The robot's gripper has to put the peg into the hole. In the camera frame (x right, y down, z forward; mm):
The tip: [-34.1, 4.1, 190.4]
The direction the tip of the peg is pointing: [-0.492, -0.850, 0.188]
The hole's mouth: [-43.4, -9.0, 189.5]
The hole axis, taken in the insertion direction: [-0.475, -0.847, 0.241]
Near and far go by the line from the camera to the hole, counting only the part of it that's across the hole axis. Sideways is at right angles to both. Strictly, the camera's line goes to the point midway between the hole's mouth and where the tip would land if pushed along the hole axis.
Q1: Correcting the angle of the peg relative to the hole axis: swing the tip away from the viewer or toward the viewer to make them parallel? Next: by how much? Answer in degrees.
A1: away, 2.9 degrees
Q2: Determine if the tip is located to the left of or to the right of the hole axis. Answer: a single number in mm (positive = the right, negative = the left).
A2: 2
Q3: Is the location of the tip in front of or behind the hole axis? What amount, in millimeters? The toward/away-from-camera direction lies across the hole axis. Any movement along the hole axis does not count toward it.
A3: behind, 4 mm
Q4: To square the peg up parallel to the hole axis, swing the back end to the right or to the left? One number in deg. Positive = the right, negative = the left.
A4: -1.3
